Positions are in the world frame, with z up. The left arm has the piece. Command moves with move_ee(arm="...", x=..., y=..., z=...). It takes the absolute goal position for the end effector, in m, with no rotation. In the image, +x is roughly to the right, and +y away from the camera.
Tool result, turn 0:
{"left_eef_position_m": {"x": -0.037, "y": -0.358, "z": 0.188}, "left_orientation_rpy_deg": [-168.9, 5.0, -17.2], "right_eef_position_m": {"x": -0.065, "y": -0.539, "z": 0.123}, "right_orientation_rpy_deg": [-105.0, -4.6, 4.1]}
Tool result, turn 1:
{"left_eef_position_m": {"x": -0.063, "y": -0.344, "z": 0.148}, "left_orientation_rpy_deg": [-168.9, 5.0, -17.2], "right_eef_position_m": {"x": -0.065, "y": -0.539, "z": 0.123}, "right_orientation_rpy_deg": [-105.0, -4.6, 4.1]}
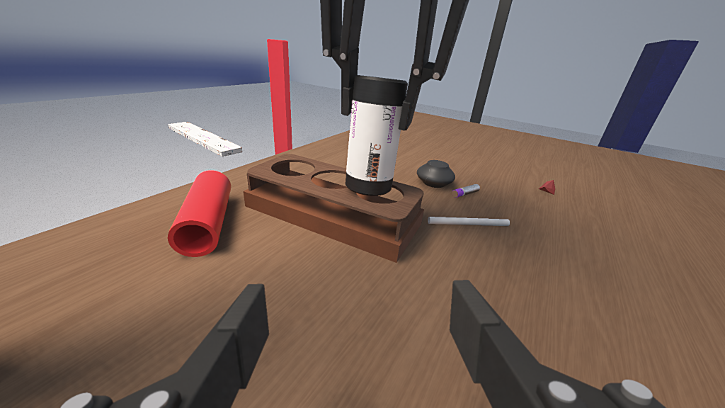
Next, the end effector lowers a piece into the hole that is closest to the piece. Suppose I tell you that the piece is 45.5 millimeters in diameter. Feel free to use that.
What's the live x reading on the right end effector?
-0.065
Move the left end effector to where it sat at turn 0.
move_ee(arm="left", x=-0.037, y=-0.358, z=0.188)
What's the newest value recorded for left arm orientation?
[-168.9, 5.0, -17.2]
